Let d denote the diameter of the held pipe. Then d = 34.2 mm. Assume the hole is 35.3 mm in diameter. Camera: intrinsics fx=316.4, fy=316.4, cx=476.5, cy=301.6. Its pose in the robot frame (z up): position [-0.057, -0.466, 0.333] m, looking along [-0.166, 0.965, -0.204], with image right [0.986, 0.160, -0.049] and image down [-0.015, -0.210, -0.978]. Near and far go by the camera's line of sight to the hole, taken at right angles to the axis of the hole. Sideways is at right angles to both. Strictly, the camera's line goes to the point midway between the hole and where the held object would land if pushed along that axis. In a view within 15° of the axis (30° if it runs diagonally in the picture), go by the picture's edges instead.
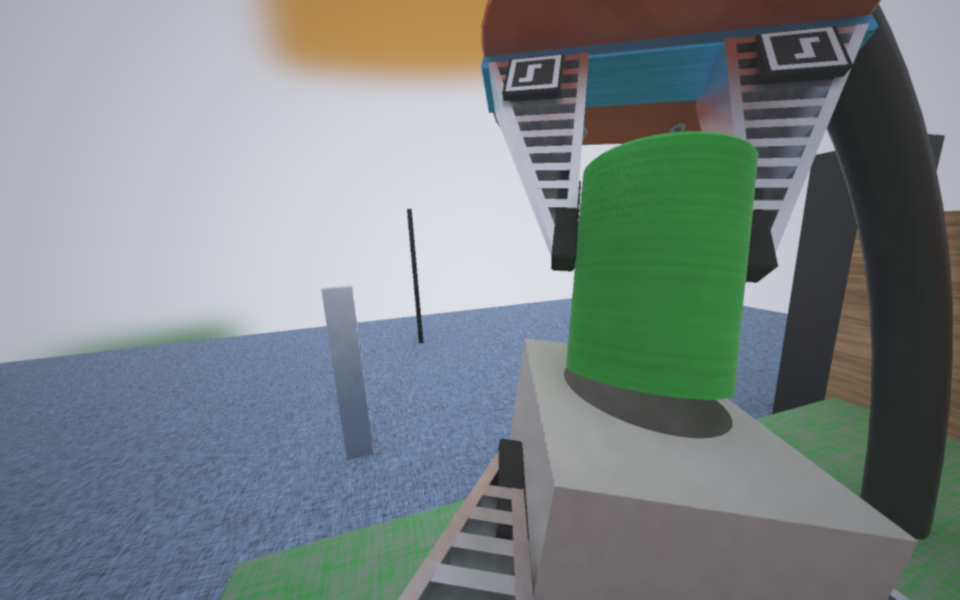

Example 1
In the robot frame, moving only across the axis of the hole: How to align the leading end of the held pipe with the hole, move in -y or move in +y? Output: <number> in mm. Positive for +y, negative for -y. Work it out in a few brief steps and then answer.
Move right ≈ 0.5 mm, along [0.91, -0.38, -0.15]
Move away from the camera ≈ 0.1 mm, along [0.38, 0.92, -0.06]
y: 0.5 × -0.38 + 0.1 × 0.92 = -0.1 mm
Answer: -0.1

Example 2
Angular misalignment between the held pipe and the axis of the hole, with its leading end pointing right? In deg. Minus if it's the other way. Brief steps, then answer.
Leading end at (641, 375)
30 mm back along its center line: (653, 247)
If it were straight, that would be at (672, 246)
The difference has a component of 19.6 px left
At about 5.1 px/mm, that's 19.6 / 5.1 = 3.8 mm
Its rear end leans asin(3.8 / 30) = 7° that way, so its leading end points right
Answer: +7

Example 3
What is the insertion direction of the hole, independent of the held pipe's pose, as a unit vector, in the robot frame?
[-0.16, 0.00, -0.99]

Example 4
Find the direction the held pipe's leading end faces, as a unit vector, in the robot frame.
[-0.10, -0.20, -0.97]

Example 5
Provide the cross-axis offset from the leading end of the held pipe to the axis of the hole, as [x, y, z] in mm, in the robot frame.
[0.5, -0.1, -0.1]

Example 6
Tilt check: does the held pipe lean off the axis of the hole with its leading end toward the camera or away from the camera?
toward

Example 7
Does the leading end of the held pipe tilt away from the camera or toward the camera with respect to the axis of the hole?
toward

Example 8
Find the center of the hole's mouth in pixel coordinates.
(639, 389)

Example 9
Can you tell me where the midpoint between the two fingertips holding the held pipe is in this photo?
(651, 269)

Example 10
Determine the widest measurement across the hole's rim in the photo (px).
176 px

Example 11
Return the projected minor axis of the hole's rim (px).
59 px

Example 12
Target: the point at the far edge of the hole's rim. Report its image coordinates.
(645, 366)

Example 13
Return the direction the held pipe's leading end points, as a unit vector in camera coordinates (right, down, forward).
[-0.08, 1.00, 0.02]

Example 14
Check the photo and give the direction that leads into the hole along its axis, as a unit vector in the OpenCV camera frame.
[-0.11, 0.97, 0.23]

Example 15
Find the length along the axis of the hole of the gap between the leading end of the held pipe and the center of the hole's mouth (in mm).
3.7 mm

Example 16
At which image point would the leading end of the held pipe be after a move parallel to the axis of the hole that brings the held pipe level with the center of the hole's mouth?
(637, 389)
